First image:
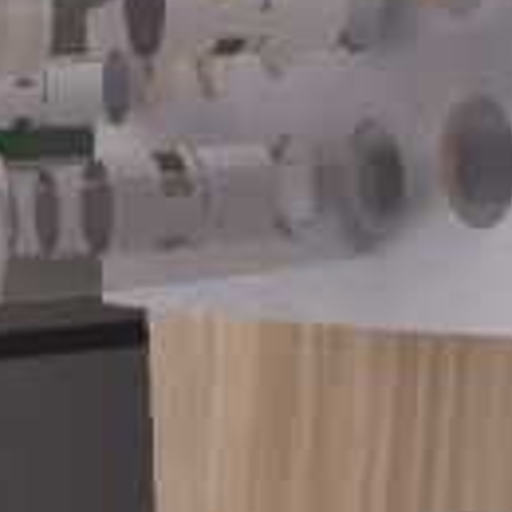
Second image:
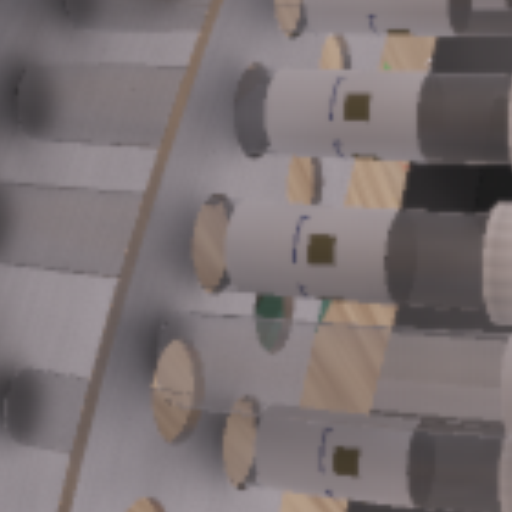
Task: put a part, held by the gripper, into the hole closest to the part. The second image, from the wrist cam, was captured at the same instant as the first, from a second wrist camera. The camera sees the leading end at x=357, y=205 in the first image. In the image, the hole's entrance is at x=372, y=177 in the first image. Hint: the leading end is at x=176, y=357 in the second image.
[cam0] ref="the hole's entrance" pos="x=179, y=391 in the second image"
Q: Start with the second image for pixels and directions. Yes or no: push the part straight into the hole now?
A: No. Move the part 5.5 mm down in the image and 2.4 mm away from the camera. Then slide it straight in.
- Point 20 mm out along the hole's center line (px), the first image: x=255, y=190
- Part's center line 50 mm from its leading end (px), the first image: x=46, y=241
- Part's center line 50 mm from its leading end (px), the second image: x=461, y=382
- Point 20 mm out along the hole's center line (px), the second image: x=285, y=405
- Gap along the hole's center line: 0.3 mm
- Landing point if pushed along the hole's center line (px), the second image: x=175, y=357
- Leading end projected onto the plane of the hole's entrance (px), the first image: x=359, y=204
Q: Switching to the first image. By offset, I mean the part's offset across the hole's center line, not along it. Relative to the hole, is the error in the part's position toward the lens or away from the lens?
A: Away from the lens
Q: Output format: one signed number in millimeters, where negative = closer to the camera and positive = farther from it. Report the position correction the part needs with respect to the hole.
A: -4.5
